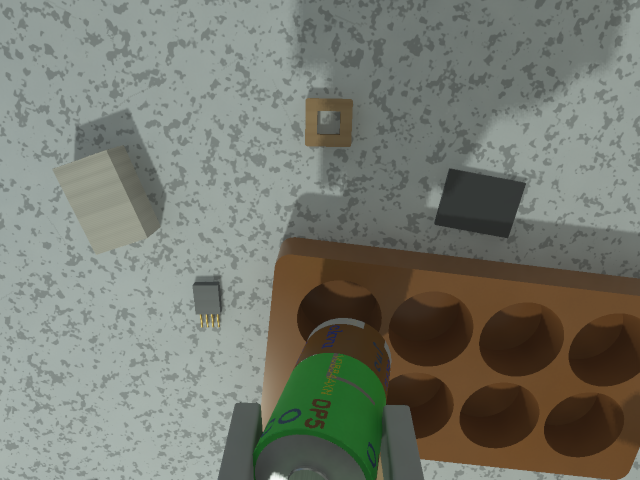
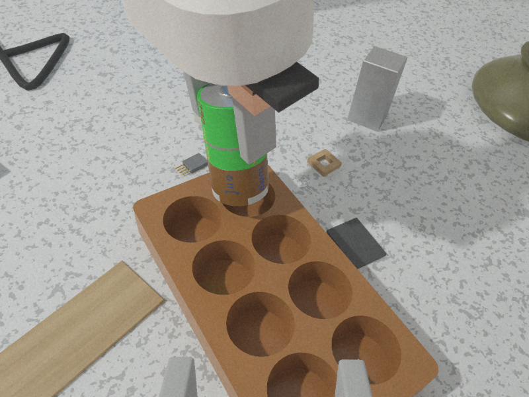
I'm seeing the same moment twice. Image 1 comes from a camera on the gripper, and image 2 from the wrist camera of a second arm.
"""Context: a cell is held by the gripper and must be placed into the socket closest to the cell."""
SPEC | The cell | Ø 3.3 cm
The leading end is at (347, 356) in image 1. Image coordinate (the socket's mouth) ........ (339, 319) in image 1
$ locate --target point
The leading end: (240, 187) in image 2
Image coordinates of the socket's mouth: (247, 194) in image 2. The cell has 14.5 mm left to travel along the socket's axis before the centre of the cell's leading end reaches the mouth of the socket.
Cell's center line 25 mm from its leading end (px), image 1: (335, 397)
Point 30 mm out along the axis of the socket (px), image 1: (341, 361)
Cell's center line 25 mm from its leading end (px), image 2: (236, 152)
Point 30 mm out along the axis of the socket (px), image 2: (250, 160)
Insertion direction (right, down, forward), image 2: [-0.07, 0.64, 0.76]
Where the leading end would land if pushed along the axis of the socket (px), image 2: (239, 203)
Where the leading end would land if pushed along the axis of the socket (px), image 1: (346, 337)

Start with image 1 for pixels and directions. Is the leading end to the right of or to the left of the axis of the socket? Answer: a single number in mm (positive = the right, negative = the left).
2

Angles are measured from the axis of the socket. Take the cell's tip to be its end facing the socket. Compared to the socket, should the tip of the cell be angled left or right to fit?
Left.

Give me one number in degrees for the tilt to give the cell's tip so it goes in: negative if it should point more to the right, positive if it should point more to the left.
+12°

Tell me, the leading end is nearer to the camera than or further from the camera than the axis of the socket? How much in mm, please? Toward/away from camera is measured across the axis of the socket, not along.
8 mm further

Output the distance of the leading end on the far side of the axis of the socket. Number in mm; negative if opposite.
8

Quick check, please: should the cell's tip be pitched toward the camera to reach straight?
Yes

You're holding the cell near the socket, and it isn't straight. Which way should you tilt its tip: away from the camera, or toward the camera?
toward
